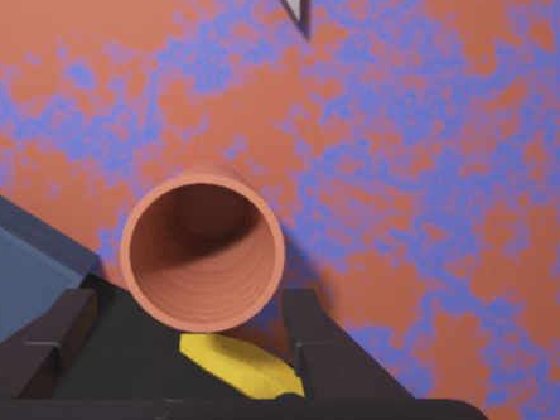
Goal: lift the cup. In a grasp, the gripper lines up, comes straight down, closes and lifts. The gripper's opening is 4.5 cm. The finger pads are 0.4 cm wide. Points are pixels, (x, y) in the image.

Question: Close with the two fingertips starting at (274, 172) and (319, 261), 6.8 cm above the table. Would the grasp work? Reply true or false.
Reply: false
